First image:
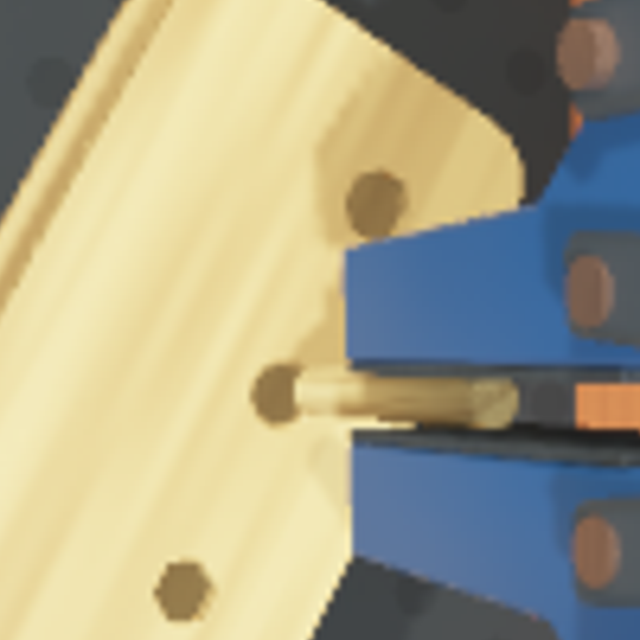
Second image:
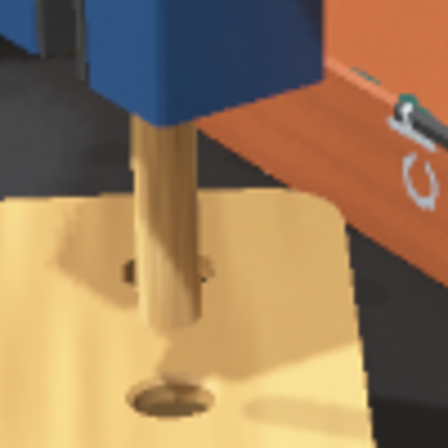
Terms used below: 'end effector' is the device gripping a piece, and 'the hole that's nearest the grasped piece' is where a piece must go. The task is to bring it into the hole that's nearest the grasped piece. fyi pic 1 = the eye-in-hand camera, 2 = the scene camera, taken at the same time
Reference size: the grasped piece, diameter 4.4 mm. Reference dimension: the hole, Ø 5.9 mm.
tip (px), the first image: [315, 391]
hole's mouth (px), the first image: [283, 395]
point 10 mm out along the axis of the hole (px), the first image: [332, 398]
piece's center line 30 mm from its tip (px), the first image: [491, 400]
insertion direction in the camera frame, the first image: [-0.48, 0.03, 0.88]
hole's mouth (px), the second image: [173, 395]
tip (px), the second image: [170, 315]
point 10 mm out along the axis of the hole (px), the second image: [168, 270]
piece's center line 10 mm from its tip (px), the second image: [165, 187]
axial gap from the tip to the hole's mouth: 6.1 mm
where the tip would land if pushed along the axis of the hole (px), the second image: [173, 392]
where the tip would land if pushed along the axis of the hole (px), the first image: [286, 390]
